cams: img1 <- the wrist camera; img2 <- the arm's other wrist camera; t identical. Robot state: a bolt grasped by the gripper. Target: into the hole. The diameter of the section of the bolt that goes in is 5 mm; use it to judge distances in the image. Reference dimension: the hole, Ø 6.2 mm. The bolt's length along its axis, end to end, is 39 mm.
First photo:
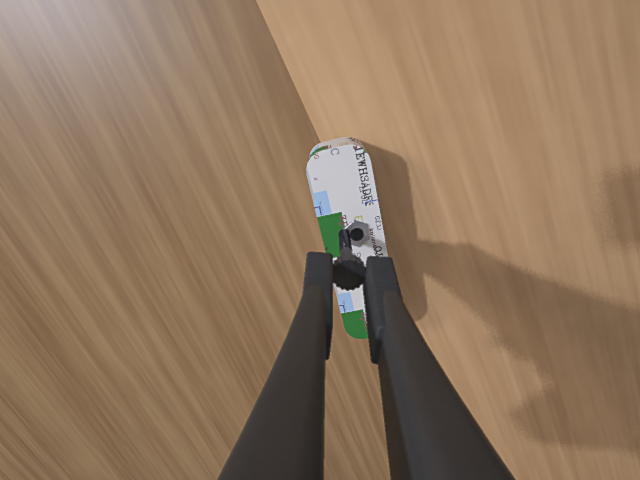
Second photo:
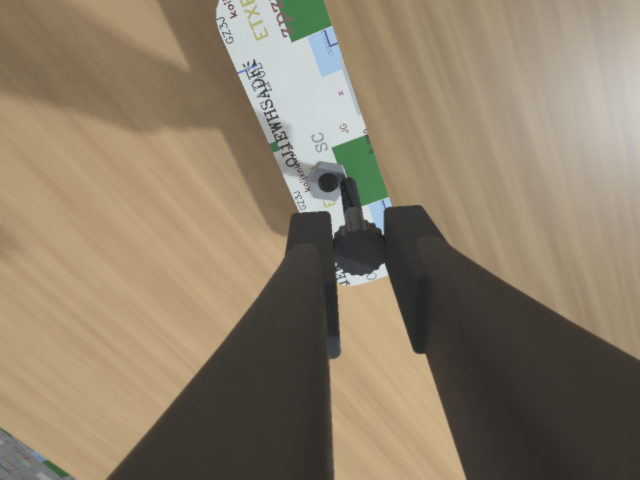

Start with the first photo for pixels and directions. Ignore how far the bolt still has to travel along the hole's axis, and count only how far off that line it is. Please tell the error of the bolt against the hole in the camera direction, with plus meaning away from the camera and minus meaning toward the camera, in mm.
-1.8 mm
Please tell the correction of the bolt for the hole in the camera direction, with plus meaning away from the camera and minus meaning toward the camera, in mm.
+1.8 mm
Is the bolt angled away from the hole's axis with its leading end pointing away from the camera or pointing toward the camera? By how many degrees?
0°
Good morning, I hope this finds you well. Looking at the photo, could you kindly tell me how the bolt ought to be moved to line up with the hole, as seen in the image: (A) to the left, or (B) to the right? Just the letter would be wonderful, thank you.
B
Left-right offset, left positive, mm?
5.5 mm
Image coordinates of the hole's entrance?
[356, 234]
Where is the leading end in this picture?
[344, 233]
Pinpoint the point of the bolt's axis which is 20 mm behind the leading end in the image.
[346, 252]
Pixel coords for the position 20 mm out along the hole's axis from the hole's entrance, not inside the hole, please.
[360, 253]
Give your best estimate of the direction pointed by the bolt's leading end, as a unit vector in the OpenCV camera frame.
[0.02, -0.38, 0.93]
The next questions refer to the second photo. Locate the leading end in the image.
[348, 184]
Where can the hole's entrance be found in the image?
[328, 182]
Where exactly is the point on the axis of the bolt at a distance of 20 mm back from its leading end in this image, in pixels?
[353, 215]
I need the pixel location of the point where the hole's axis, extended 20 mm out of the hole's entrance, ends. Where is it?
[330, 212]
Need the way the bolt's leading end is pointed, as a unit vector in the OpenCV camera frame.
[-0.01, -0.49, 0.87]
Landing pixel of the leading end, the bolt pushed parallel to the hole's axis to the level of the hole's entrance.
[347, 182]
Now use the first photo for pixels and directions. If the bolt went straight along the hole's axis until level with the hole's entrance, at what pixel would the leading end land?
[343, 232]
